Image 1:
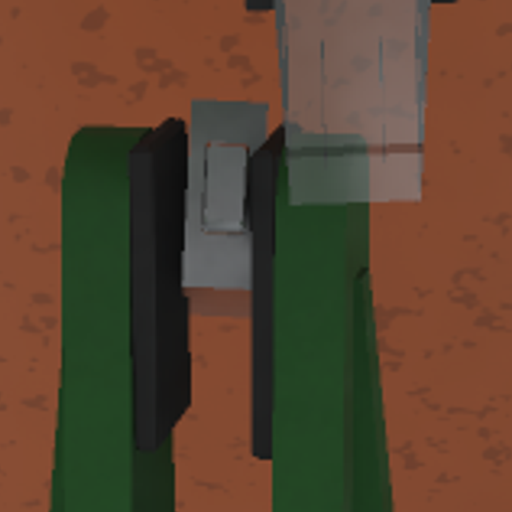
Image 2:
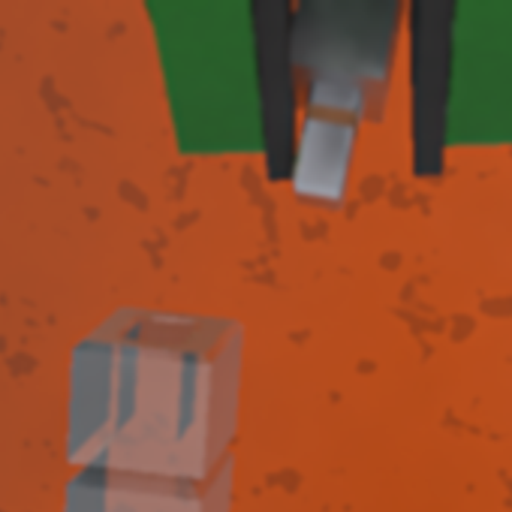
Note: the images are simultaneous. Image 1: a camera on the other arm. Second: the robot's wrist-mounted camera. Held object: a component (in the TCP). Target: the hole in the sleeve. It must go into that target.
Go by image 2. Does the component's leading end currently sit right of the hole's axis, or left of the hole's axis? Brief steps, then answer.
Tip at (317, 201), hole at (161, 329)
Gap along the axis ≈ 7.1 mm
Pushed straight in, it lands at (305, 344)
Its miss has a component of 144.8 px right
Scale that way ≈ 19.88 px/mm
Offset = 144.8 / 19.88 = 7.3 mm
So: right

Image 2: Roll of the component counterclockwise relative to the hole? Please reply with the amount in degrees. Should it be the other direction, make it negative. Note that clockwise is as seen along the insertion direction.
4

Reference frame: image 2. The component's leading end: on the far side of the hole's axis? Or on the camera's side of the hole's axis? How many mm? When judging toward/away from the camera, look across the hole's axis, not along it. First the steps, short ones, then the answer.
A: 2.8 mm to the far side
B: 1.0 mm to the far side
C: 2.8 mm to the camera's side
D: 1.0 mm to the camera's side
Image 2: tip at (317, 201), hole at (161, 329)
Image 1: tip at (225, 183), hole at (353, 126)
Let g be the gap along the axis, d the offset away from image 2's camera, and s the offset to the right in image 2
s ≈ 7.3 mm
In image 2 it looks 6.6 mm out along the axis: 0.98 g + 0.22 d - 0.01 s = 6.6
In image 1 it looks 3.0 mm out along the axis: 0.44 g - 0.89 d - 0.14 s = 3.0
Solving: g = 7.0 mm, d = -1.0 mm
So: D

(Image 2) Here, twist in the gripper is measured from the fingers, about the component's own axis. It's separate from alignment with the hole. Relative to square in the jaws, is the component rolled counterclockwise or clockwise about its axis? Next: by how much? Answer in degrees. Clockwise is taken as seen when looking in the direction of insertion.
clockwise, 1°

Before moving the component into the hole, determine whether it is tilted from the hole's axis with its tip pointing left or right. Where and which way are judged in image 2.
left

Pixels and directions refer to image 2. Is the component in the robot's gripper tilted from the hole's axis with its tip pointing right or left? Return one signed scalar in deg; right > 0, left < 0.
-6

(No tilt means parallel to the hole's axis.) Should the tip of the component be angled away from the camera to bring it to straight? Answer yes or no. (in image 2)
yes

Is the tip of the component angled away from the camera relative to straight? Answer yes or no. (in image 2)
no
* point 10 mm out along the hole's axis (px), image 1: (354, 204)
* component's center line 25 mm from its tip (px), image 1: (224, 230)
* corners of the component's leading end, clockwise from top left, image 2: (294, 190), (338, 198), (340, 211), (297, 203)
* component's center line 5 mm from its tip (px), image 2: (336, 97)
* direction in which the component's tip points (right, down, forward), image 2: [-0.18, 0.98, 0.11]
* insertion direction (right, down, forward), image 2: [-0.08, 0.92, 0.40]
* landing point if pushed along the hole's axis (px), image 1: (217, 127)

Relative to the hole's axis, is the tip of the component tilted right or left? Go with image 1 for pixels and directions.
right

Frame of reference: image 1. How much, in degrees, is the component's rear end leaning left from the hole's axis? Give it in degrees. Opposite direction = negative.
2
